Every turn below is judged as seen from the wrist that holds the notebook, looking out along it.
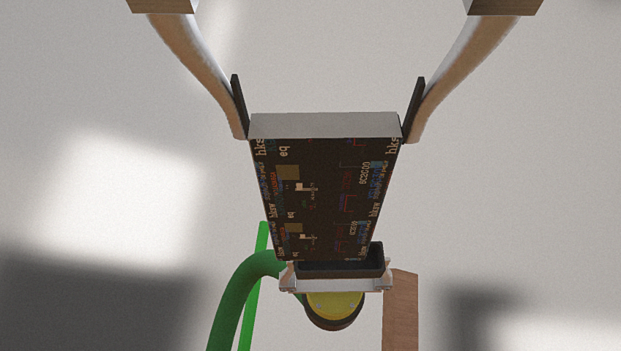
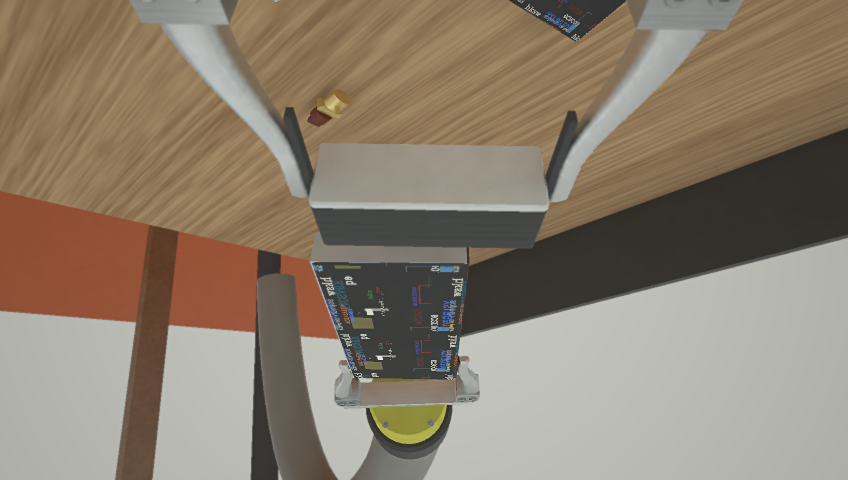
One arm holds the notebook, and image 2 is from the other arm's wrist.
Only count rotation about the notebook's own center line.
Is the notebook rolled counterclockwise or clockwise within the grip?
counterclockwise
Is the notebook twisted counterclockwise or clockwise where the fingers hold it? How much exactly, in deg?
3° counterclockwise
